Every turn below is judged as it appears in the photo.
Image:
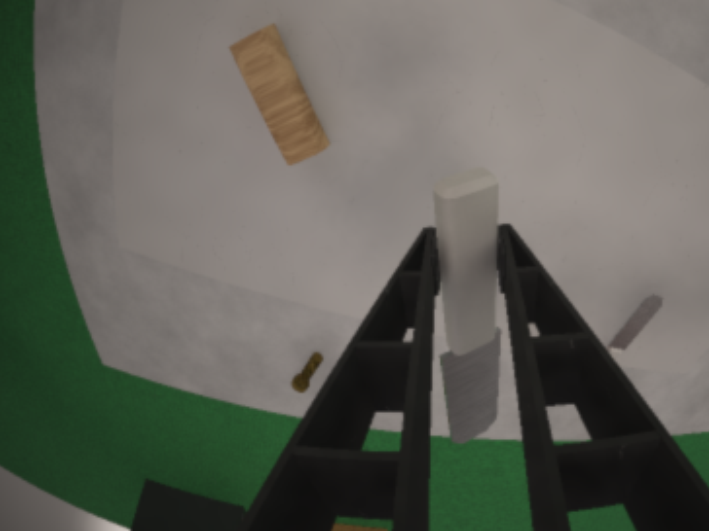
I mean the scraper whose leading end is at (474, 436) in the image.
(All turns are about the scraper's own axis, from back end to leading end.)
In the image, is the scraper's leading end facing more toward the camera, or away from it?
Away
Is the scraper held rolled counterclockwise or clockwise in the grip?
Counterclockwise
